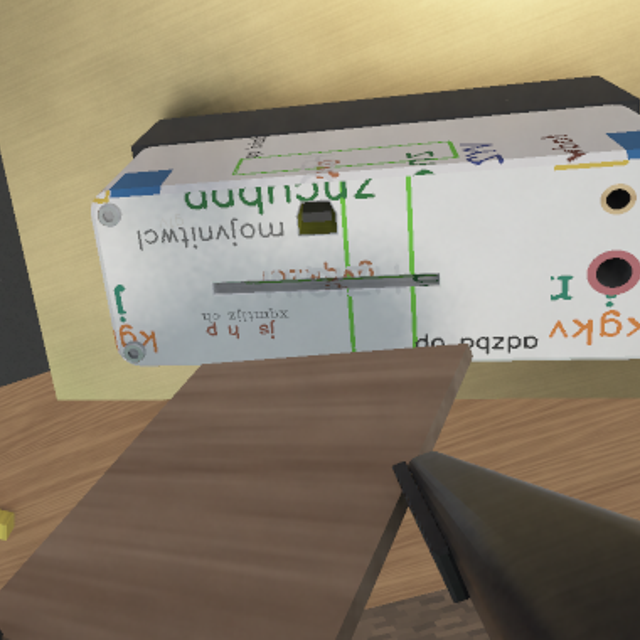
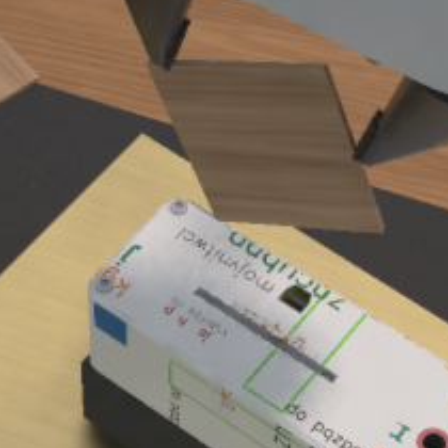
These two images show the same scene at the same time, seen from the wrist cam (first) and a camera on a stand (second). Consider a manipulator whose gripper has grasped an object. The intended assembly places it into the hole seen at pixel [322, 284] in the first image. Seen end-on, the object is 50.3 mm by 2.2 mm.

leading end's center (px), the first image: (320, 360)
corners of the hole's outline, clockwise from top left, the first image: (212, 283), (439, 273), (439, 285), (214, 294)
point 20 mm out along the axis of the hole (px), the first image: (318, 325)
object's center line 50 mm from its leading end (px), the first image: (157, 595)
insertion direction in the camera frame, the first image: [0.22, -0.36, 0.91]
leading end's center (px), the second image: (299, 224)
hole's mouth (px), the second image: (264, 333)
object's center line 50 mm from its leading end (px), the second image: (246, 94)
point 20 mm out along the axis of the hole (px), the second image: (268, 296)
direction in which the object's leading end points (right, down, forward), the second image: [0.32, 0.61, 0.72]
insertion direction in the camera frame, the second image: [-0.02, 0.52, 0.85]
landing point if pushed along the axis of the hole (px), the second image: (286, 318)
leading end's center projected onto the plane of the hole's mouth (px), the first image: (329, 250)
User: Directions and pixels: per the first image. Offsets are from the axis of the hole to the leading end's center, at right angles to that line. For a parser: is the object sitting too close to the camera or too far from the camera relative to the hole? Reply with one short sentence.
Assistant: It is too close to the camera.
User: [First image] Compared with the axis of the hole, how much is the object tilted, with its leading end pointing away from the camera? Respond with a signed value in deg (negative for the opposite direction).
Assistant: -9
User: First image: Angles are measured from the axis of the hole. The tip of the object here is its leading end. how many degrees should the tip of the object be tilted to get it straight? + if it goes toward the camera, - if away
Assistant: -9°
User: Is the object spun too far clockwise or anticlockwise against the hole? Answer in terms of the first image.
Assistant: anticlockwise
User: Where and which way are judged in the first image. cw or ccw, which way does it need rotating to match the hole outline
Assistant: cw
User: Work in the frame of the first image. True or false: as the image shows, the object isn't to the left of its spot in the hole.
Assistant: True
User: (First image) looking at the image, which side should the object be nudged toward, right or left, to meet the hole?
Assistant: left
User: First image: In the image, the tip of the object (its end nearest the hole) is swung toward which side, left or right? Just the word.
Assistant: right
